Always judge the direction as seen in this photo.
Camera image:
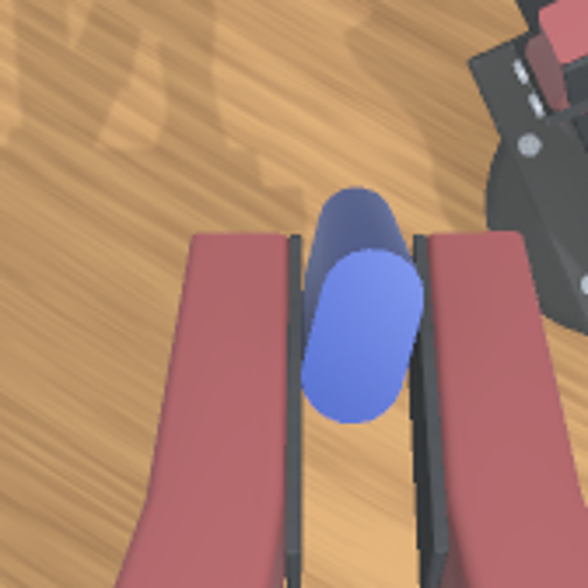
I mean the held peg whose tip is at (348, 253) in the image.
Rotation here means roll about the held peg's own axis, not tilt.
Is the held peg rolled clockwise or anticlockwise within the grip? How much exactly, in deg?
14° clockwise
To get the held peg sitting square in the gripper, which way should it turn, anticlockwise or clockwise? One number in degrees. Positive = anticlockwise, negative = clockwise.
14
